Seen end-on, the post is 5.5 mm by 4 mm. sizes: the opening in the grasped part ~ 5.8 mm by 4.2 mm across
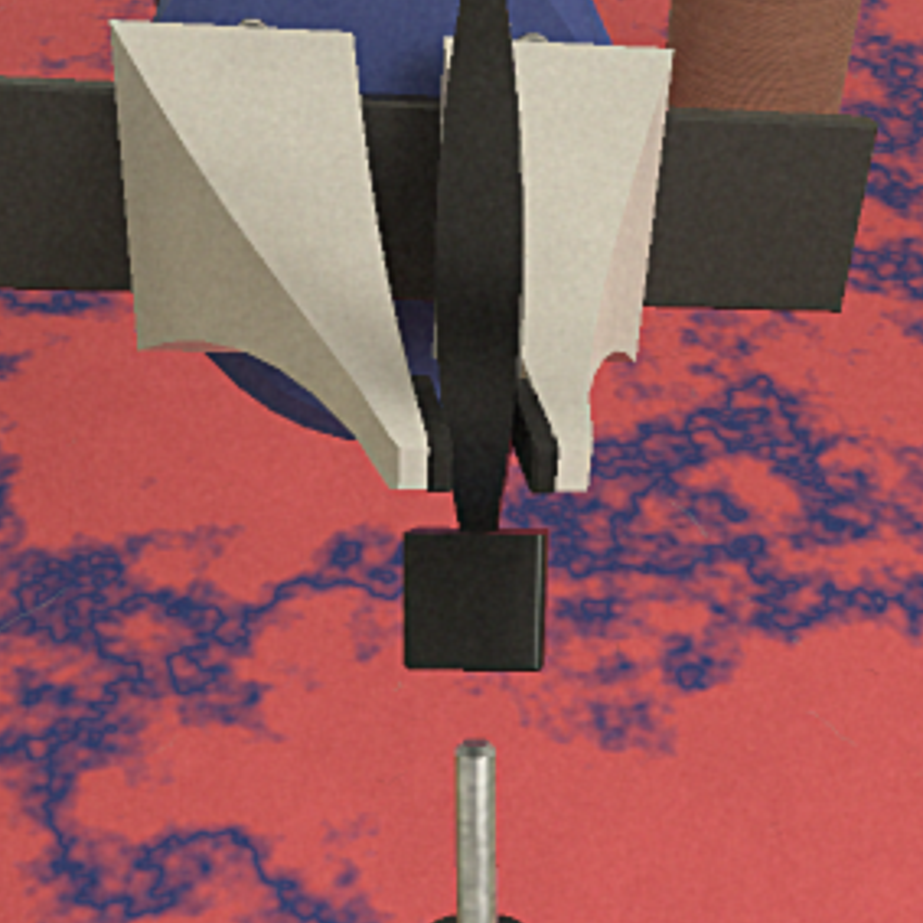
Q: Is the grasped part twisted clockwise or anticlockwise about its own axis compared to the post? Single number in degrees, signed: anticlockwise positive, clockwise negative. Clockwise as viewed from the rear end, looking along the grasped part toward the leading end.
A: -4
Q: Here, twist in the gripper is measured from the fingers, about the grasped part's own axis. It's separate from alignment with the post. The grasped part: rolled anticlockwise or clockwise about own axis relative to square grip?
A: clockwise
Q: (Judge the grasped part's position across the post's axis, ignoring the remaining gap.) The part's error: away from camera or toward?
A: Toward the camera.
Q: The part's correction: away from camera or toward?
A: Away from the camera.
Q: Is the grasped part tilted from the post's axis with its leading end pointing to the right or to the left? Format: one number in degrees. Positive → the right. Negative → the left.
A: -1
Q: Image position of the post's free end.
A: (475, 742)
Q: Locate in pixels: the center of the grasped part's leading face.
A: (477, 662)
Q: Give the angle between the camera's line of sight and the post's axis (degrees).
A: 78°
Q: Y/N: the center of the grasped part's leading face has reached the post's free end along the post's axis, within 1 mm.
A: no
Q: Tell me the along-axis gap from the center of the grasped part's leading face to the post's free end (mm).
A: 8 mm
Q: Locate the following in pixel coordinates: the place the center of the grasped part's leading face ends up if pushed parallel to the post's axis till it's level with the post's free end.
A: (477, 749)
